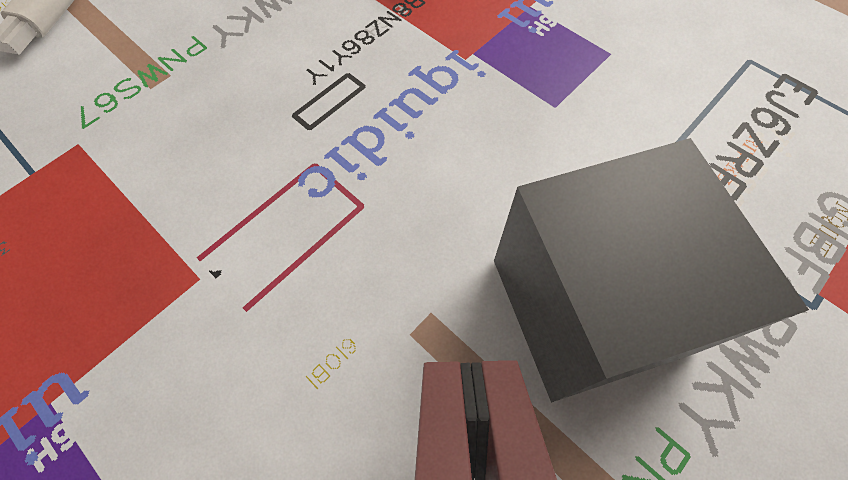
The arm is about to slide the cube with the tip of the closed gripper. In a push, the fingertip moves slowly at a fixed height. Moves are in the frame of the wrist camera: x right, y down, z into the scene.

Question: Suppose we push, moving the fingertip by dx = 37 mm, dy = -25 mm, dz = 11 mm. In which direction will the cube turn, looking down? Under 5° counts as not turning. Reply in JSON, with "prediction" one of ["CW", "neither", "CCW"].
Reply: {"prediction": "neither"}

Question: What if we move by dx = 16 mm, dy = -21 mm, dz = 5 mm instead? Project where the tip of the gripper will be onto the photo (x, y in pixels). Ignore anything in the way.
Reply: (527, 308)

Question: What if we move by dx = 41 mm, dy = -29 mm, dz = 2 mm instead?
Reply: (625, 281)
